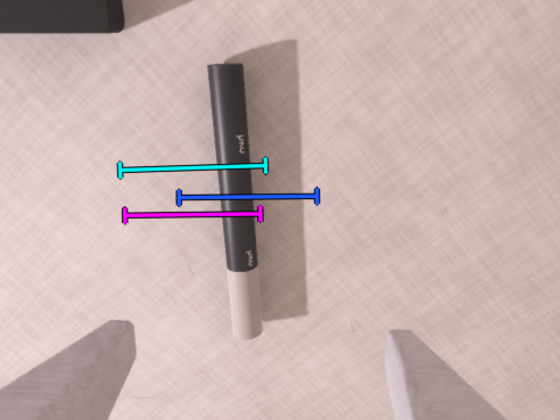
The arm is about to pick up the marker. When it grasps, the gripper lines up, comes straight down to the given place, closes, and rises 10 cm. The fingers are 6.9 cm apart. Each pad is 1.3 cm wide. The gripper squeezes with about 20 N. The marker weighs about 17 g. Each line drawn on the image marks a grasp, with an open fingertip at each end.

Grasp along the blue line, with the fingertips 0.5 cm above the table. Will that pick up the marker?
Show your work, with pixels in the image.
Open fingertips: (179, 197) and (317, 196)
Way in: clear.
The fingers overlap it by 1.1 cm from their tips.
Width at the pads: 1.5 cm
Once gripped, the pads press on it head-on.
Weight: about 17 g
Center of mass: (237, 211), 0.7 cm horizontally from the middle of where it's gripped
The pads can hold that.
Answer: Yes.
